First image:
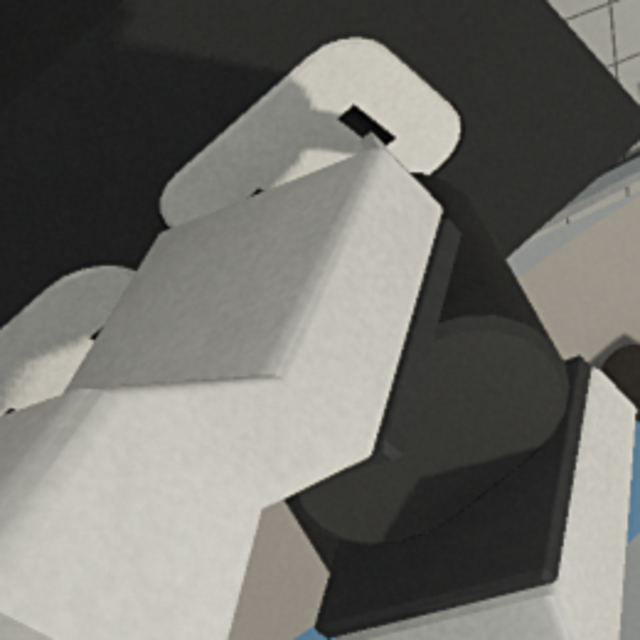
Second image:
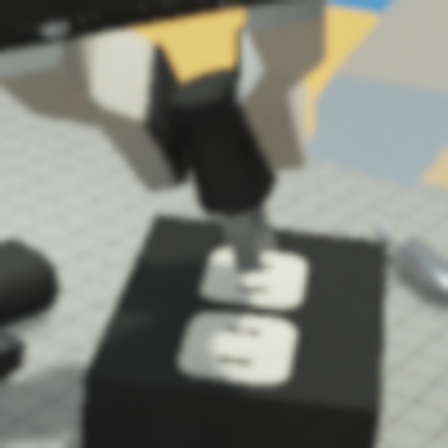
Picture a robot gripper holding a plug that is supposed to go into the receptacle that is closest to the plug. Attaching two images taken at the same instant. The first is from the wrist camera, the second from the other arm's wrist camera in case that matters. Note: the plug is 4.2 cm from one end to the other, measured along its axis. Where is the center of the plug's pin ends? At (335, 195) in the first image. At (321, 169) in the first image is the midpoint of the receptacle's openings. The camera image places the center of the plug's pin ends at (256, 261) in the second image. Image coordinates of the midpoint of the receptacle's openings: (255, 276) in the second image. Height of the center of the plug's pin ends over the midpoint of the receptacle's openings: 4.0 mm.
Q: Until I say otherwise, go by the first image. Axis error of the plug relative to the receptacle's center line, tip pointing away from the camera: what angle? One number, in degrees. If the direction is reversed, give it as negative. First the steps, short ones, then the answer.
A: If it were straight, the plug would be seen about 45° from end-on
It's seen about 28° from end-on
Its tail end leans 45 - 28 = 17° closer to the camera, so its tip points farther from the camera
Final answer: 17

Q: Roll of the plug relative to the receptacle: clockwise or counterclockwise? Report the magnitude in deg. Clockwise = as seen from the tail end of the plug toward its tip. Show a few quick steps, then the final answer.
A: Across its tip, its midline runs from (278, 238) to (391, 152)
Matched to the receptacle, that would run from (282, 241) to (388, 148)
So it's rolled about 4° clockwise
Final answer: 4° clockwise

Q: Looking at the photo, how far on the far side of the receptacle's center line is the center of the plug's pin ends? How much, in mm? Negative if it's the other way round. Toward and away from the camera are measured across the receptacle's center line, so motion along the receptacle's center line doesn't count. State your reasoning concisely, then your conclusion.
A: The first image: tip at (335, 195), receptacle at (321, 169)
The second image: tip at (256, 261), receptacle at (255, 276)
Let g be the gap along the axis, d the offset away from the first image's camera, and s the offset to the right in the first image
s ≈ -0.2 mm
In the first image it looks 2.8 mm out along the axis: 0.7 g + 0.72 d = 2.8
In the second image it looks 3.5 mm out along the axis: 0.9 g - 0.15 d + 0.41 s = 3.5
Solving: g = 4.0 mm, d = 0.0 mm
Final answer: 0.0
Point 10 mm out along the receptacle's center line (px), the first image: (362, 231)
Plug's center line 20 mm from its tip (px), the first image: (375, 294)
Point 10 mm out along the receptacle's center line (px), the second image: (259, 236)
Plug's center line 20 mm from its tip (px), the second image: (235, 179)
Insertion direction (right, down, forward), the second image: [-0.12, 0.91, 0.39]
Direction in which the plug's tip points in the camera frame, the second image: [0.21, 0.90, 0.38]
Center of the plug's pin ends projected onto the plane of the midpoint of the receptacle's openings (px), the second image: (255, 276)
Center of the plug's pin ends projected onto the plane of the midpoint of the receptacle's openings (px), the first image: (319, 171)

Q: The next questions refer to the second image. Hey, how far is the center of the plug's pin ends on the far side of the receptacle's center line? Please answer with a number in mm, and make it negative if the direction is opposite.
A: -0.3

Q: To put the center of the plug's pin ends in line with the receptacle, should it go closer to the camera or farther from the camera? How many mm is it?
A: 0.3 mm farther
